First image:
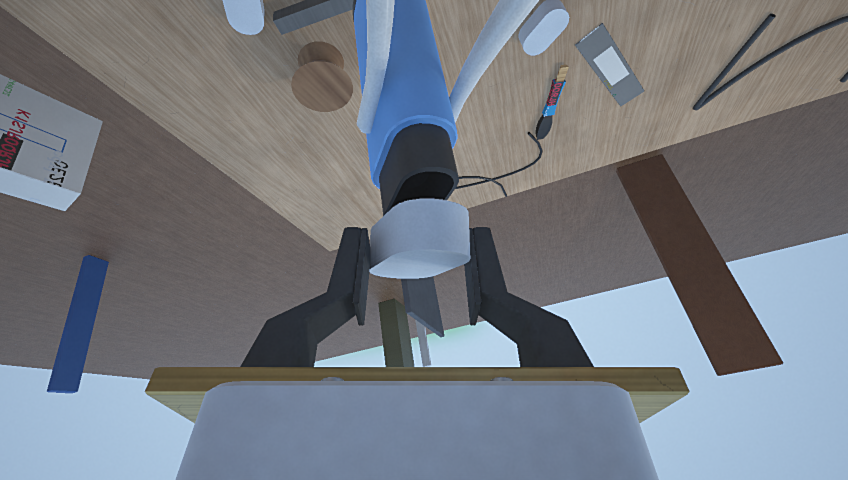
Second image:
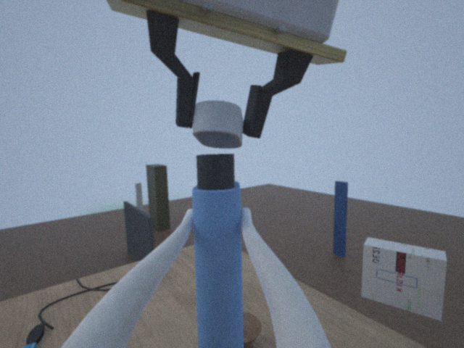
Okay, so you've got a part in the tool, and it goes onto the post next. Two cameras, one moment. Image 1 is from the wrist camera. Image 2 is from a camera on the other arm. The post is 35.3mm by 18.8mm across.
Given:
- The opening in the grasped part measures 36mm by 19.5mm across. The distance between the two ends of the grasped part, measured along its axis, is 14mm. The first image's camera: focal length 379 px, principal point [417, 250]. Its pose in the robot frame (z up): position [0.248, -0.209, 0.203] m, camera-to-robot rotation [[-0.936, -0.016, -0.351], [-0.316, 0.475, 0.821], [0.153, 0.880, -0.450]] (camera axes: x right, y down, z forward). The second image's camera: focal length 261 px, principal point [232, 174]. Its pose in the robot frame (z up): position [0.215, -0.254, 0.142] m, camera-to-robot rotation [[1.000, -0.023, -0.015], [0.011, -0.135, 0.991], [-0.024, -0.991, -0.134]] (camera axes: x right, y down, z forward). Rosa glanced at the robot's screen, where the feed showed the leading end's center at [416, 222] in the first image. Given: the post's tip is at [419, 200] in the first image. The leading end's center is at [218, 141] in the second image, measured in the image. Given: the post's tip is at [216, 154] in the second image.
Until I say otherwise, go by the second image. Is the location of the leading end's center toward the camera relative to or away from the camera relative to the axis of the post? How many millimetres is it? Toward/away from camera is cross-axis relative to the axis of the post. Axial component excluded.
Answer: 1.6 mm away
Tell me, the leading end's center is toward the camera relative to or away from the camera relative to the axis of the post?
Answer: Away
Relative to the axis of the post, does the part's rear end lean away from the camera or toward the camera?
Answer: Away
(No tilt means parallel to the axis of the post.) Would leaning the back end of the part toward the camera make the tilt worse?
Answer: No
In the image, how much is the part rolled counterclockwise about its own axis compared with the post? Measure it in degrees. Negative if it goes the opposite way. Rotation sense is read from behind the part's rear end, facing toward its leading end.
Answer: -5.3
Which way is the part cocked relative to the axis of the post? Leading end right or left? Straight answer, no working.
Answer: Left
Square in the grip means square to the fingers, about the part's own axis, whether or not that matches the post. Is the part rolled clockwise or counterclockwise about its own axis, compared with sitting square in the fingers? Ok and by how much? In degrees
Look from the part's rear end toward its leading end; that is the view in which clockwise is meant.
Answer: 25.0° clockwise
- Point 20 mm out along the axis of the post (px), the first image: [428, 256]
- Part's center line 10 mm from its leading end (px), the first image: [416, 252]
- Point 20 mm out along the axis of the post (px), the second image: [215, 116]
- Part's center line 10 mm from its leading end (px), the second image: [220, 122]
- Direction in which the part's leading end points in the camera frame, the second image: [-0.06, 0.99, -0.11]
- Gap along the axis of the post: 7.1 mm
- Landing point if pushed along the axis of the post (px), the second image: [219, 154]
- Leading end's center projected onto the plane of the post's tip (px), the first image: [413, 203]
